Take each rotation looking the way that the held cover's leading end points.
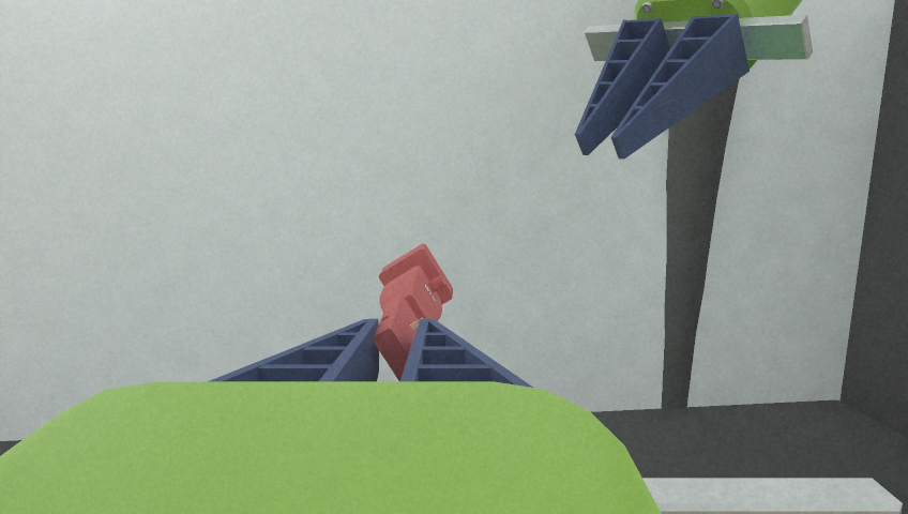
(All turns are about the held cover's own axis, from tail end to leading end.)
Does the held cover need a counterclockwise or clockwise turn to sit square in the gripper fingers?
Clockwise
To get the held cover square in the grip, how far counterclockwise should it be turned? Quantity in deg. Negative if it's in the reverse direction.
-31.6
